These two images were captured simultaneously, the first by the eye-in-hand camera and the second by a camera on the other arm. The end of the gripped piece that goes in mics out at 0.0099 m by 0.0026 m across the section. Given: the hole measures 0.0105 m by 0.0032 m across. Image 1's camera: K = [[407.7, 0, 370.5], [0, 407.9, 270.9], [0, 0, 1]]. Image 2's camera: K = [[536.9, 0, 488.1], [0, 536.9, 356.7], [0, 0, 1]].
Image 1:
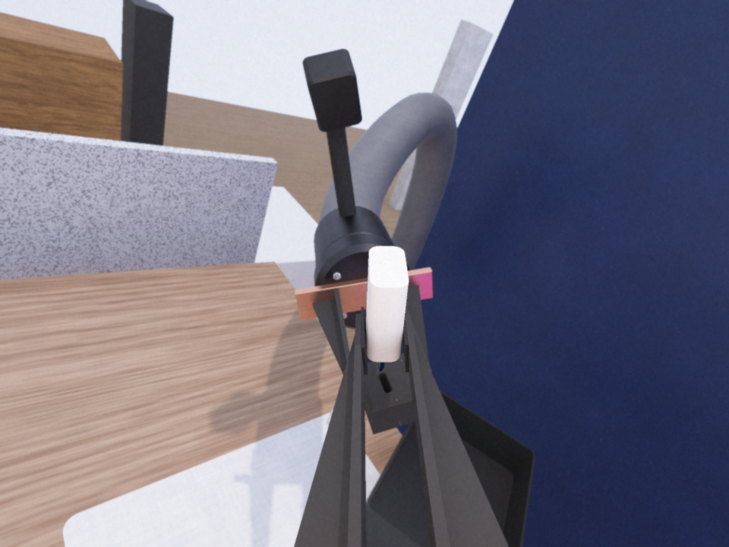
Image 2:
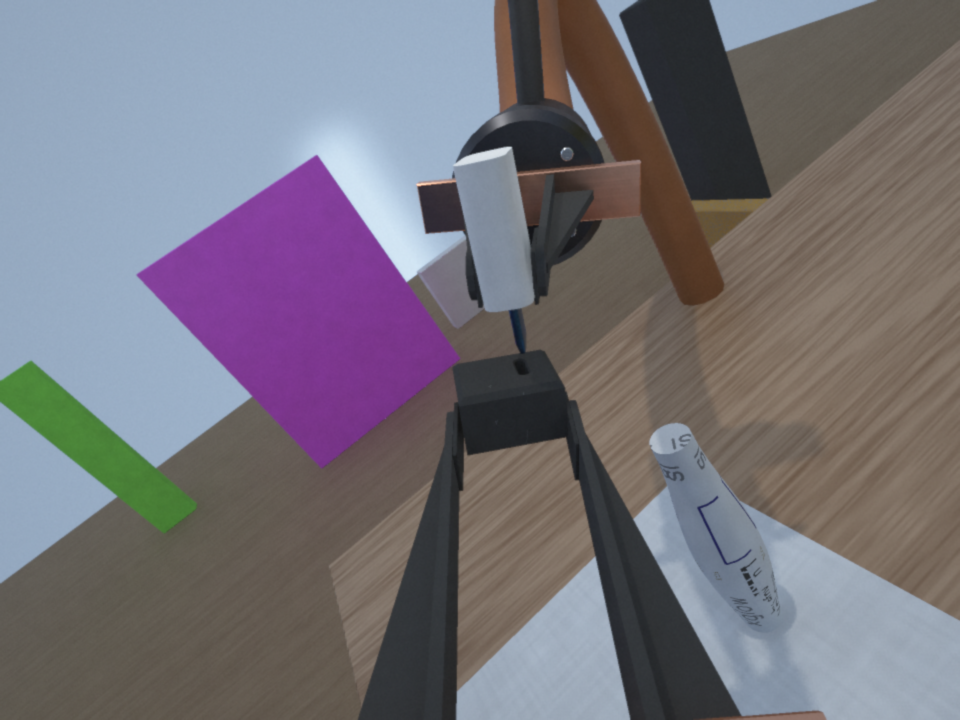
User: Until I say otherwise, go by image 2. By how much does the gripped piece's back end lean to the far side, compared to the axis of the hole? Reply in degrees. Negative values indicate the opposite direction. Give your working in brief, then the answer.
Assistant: If it were straight, the gripped piece would be seen about 65° from end-on
It's seen about 65° from end-on
Its back end leans 65 - 65 = 0°
Answer: 0
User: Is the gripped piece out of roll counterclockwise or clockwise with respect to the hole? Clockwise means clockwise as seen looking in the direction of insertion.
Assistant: clockwise
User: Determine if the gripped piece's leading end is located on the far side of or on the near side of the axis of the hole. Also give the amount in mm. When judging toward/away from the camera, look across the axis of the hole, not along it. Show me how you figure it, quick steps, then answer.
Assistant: Image 2: leading end at (523, 349), hole at (521, 366)
Image 1: leading end at (380, 365), hole at (384, 382)
Let g be the gap along the axis, d the offset away from image 2's camera, and s the offset to the right in image 2
s ≈ 1.2 mm
In image 2 it looks 5.0 mm out along the axis: 0.89 g + 0.45 d = 5.0
In image 1 it looks 7.0 mm out along the axis: 0.59 g - 0.8 d - 0.11 s = 7.0
Solving: g = 7.4 mm, d = -3.5 mm
Answer: 3.5 mm to the near side
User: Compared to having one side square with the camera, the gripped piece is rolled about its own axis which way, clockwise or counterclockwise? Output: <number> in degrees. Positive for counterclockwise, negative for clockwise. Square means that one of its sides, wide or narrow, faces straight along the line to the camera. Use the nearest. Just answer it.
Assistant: -9
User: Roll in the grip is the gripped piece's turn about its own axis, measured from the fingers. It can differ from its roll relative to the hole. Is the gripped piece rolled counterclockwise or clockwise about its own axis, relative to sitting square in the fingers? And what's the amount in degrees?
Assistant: 0°
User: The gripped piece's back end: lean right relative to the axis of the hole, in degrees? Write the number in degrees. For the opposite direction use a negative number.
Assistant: -5
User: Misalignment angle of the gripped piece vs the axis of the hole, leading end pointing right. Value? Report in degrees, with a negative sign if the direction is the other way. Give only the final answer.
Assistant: +5
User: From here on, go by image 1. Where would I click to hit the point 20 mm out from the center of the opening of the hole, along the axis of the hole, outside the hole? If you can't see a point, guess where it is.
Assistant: (383, 352)
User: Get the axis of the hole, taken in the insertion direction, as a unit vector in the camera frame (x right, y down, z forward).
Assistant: [0.05, 0.78, 0.62]
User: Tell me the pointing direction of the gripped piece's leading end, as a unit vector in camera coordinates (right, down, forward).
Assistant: [-0.04, 0.79, 0.61]
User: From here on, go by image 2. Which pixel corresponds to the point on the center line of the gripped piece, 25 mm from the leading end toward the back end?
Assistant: (506, 268)
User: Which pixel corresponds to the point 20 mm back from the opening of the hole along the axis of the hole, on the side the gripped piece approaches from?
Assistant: (514, 305)
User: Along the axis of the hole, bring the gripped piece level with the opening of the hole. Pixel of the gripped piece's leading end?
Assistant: (525, 371)
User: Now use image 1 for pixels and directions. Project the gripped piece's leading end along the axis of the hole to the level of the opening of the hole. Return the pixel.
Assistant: (380, 376)
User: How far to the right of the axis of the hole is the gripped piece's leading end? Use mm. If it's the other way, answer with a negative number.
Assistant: -1.6
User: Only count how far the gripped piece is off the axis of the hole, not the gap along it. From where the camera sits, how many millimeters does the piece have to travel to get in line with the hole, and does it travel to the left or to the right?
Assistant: 1.6 mm, to the right
